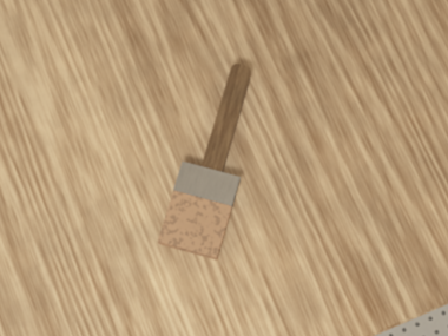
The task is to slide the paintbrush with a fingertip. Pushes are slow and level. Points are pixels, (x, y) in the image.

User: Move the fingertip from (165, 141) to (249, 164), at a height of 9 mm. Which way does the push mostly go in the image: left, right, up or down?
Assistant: right

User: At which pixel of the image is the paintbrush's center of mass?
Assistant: (210, 175)

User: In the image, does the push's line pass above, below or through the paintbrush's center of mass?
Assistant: Above it

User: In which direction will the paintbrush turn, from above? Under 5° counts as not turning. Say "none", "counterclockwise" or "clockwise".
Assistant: clockwise
